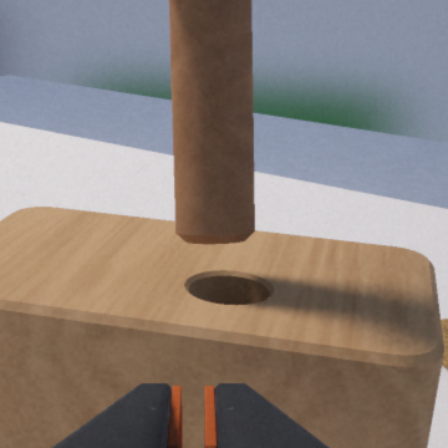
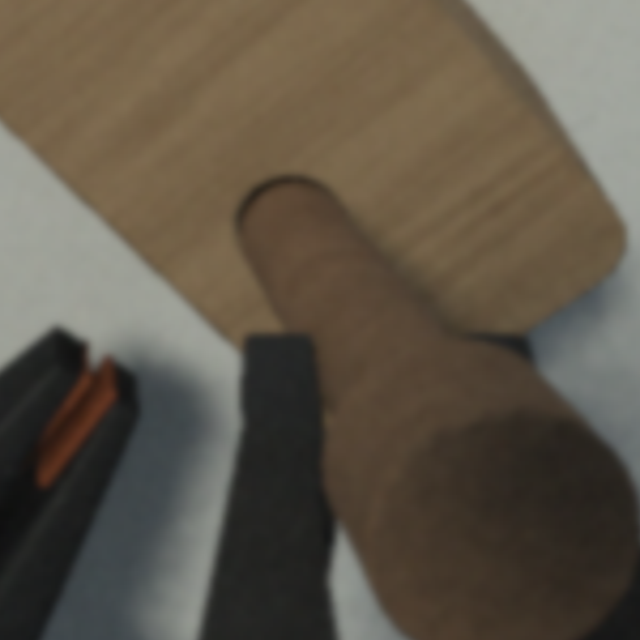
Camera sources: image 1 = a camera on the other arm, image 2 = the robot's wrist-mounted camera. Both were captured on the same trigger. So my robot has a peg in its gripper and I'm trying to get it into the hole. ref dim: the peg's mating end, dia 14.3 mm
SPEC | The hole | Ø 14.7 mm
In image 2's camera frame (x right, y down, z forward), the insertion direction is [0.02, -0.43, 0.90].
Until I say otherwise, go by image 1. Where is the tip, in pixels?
(215, 241)
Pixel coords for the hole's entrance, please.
(229, 286)
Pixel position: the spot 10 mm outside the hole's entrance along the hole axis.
(232, 234)
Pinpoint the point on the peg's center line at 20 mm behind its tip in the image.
(213, 127)
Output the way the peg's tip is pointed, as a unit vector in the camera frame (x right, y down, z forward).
[0.02, 0.99, 0.14]
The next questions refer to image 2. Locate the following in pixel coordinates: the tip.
(290, 230)
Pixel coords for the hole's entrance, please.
(290, 226)
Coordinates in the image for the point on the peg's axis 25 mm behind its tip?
(332, 291)
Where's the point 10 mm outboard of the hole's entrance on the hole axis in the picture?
(298, 263)
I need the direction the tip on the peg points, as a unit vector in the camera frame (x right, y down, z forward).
[-0.05, -0.21, 0.98]
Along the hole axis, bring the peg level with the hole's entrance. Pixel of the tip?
(284, 203)
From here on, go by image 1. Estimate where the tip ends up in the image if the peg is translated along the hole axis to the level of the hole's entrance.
(213, 280)
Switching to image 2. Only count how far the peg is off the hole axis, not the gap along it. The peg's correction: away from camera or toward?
Away from the camera.
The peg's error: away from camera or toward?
Toward the camera.
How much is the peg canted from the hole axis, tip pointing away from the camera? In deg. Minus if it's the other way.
12
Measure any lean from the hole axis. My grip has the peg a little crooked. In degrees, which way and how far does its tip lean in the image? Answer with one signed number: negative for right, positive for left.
7°
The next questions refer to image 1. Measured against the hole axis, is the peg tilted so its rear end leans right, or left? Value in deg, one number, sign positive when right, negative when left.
-5
